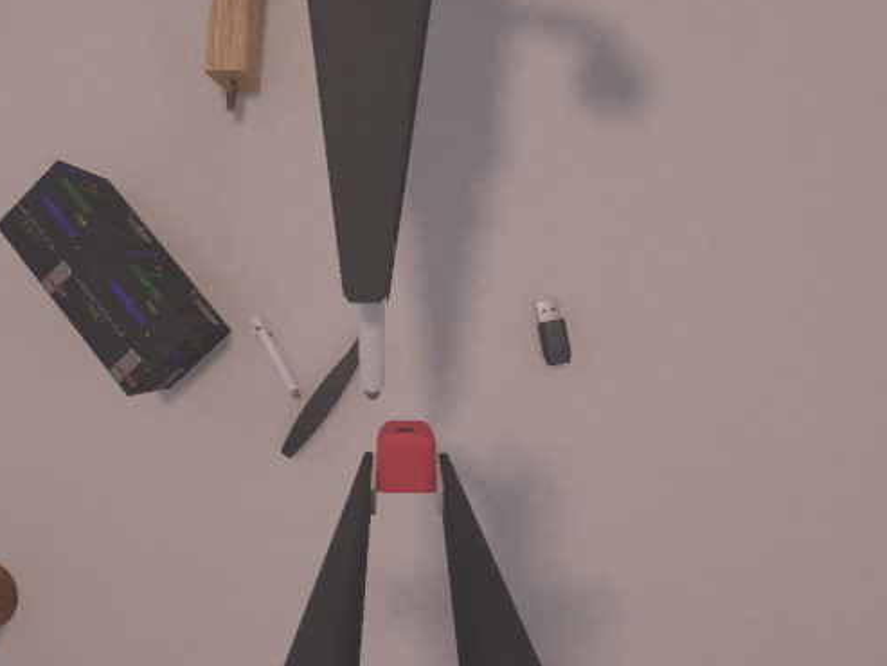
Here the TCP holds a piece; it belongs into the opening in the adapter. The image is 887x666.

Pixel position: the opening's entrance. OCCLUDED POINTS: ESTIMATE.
[404, 430]
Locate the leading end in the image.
[372, 396]
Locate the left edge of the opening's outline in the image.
[395, 430]
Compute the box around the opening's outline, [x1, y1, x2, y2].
[395, 428, 413, 432]
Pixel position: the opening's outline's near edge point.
[405, 432]
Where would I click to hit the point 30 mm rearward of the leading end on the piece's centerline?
[371, 309]
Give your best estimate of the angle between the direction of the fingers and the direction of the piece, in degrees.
32°
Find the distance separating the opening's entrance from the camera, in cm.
16.0 cm
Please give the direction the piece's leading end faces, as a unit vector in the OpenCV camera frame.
[-0.01, 0.85, 0.53]
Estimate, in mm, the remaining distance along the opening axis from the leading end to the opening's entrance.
9.5 mm
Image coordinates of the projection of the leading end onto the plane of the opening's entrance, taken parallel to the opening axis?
[372, 428]
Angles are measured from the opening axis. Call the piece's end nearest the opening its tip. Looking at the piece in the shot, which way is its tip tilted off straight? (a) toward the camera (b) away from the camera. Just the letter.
b
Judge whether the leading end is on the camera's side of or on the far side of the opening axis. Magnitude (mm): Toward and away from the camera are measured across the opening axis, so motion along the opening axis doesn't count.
Unclear from this view: somewhere between 4.0 mm to the camera's side and 8.0 mm to the far side. A closer look or another angle would help.
